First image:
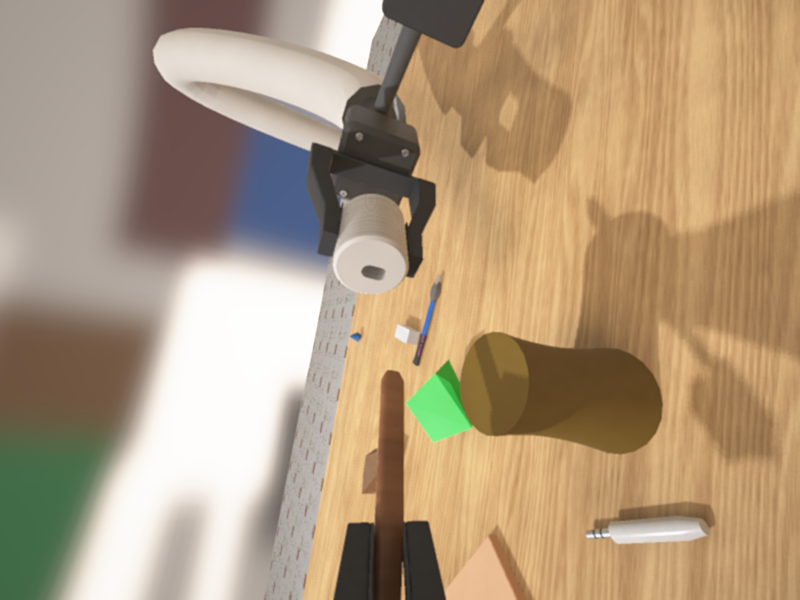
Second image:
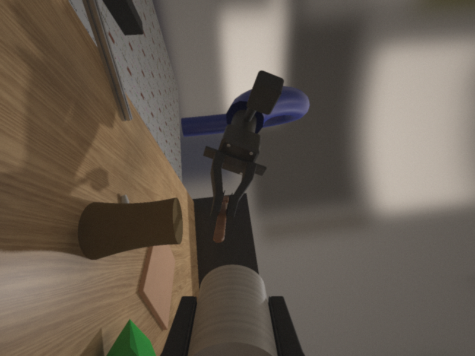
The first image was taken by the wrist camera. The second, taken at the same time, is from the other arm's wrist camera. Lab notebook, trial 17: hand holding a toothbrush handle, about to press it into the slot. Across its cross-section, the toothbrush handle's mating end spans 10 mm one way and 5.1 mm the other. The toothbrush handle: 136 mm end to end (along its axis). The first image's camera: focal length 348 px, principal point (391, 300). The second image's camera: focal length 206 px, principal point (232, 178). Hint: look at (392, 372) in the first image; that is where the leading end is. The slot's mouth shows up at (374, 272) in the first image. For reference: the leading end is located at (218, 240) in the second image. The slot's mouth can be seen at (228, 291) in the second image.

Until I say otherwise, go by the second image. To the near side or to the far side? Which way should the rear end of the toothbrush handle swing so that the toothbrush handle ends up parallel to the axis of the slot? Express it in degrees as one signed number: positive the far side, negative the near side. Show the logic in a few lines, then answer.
Leading end at (218, 240)
50 mm back along its center line: (221, 218)
If it were straight, that would be at (221, 213)
The difference has a component of 5.0 px to the far side
At about 0.8 px/mm, that's 5.0 / 0.8 = 6.2 mm
Its rear end leans asin(6.2 / 50) = 7° that way, so its leading end points to the near side
So: -7
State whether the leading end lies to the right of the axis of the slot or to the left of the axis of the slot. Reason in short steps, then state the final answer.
Leading end at (218, 240), slot at (228, 291)
Gap along the axis ≈ 56.5 mm
Pushed straight in, it lands at (212, 296)
Its miss has a component of 16.1 px left
Scale that way ≈ 1.63 px/mm
Offset = 16.1 / 1.63 = 9.9 mm
So: Left
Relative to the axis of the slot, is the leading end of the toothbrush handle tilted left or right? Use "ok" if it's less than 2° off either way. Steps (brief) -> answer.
Leading end at (218, 240)
50 mm back along its center line: (221, 218)
If it were straight, that would be at (221, 213)
The difference has a component of 0.7 px right
At about 0.9 px/mm, that's 0.7 / 0.9 = 0.8 mm
Its rear end leans asin(0.8 / 50) = 1° that way, so its leading end points left
So: ok
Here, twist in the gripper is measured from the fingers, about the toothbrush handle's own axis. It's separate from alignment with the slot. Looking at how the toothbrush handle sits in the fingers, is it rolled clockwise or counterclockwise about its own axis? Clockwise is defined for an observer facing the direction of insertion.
Clockwise
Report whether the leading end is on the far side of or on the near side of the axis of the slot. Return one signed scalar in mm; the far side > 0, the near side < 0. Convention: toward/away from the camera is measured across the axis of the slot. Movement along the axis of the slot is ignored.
+4.6
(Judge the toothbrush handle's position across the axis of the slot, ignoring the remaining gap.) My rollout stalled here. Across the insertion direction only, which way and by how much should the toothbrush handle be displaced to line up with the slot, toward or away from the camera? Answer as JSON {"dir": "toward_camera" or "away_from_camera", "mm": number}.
{"dir": "toward_camera", "mm": 4.6}
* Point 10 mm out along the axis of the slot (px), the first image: (373, 285)
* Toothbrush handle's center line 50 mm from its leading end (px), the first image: (389, 508)
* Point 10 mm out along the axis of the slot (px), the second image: (229, 278)
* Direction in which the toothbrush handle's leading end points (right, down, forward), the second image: [-0.01, 0.20, -0.98]
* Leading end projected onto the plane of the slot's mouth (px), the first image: (389, 282)
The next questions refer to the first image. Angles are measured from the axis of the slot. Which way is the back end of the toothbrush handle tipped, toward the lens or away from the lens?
Away from the lens
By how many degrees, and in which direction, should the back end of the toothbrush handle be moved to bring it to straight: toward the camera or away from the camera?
7°, toward the camera
